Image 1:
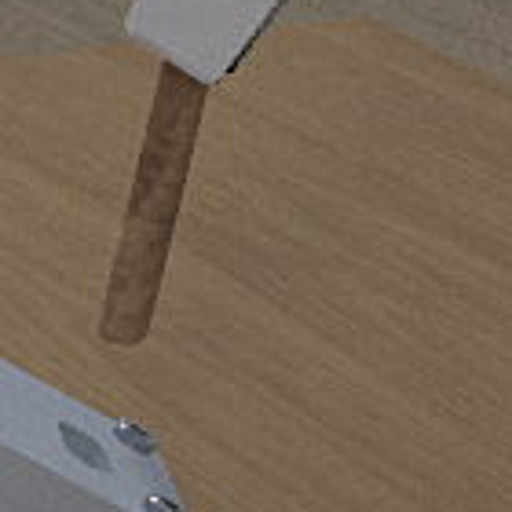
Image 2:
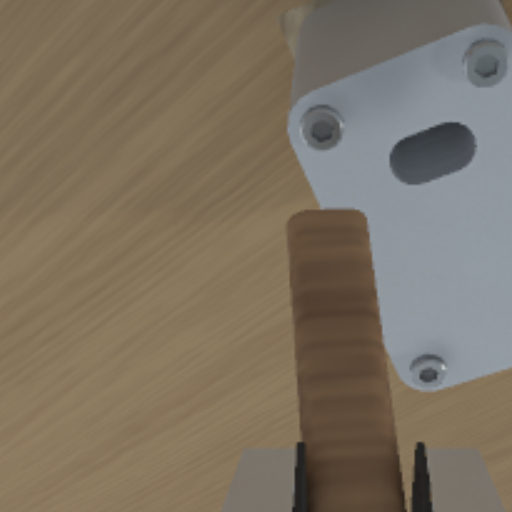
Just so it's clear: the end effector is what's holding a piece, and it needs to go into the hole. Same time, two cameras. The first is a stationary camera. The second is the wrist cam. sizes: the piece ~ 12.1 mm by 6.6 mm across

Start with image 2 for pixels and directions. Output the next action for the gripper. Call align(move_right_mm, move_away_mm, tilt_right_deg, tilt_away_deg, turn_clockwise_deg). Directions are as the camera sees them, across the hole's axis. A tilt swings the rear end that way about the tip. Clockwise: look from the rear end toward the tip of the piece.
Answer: align(16.7, -3.6, -3, -20, -22)
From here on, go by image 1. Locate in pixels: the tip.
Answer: (122,333)
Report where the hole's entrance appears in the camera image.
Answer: (85,448)
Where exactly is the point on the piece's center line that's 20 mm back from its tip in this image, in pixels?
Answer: (154,203)
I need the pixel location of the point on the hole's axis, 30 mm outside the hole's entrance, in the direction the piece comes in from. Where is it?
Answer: (203,273)
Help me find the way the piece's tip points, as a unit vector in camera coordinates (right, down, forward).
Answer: [-0.24, 0.96, 0.17]
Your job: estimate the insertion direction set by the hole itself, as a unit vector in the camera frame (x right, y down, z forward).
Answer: [-0.55, 0.83, 0.11]
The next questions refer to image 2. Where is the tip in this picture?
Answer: (326,223)
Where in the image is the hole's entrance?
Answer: (432,154)
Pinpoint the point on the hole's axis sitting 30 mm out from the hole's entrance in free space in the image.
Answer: (450,250)
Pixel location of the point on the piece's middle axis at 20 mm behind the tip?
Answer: (337,332)
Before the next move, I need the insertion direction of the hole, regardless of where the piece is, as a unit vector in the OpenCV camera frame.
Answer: [0.00, -0.61, 0.79]
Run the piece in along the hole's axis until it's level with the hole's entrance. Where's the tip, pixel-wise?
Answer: (327,185)
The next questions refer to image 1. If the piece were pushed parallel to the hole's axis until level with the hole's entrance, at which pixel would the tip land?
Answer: (74,404)
